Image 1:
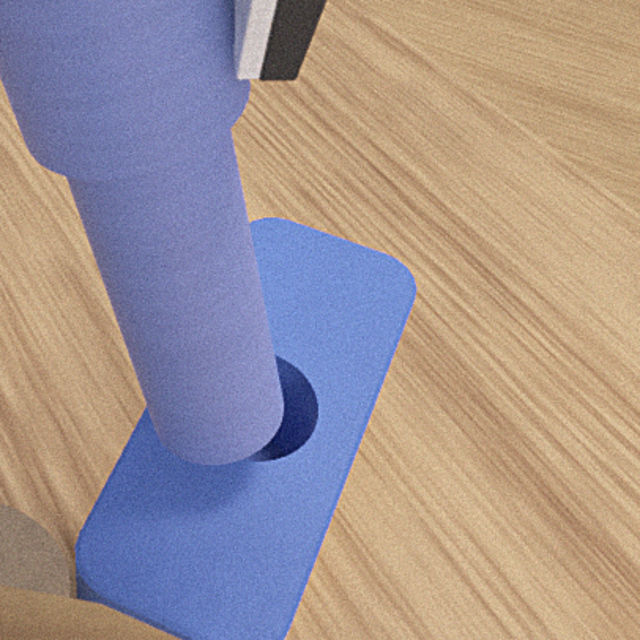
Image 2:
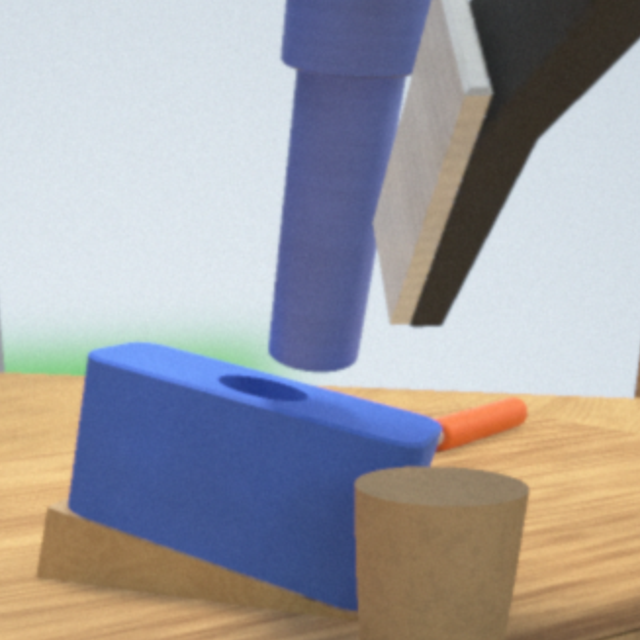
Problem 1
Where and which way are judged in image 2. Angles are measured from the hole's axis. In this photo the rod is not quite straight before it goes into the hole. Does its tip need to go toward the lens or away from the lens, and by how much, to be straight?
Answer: Toward the lens, 16°
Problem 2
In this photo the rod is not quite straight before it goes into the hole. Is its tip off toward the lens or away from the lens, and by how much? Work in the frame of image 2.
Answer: Away from the lens, 16°
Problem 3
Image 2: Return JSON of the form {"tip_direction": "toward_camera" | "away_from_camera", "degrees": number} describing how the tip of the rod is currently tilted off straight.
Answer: {"tip_direction": "away_from_camera", "degrees": 16}
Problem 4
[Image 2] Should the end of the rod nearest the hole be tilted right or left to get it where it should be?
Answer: left
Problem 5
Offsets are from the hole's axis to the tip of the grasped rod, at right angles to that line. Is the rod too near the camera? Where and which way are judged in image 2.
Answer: Yes
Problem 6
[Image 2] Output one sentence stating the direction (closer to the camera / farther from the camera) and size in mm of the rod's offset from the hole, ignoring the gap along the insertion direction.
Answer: The rod is 6.7 mm closer to the camera.
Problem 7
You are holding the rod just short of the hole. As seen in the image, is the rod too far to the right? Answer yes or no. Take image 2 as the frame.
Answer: Yes
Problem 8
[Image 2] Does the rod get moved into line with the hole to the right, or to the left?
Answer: left
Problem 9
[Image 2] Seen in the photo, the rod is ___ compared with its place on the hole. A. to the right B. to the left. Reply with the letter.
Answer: A
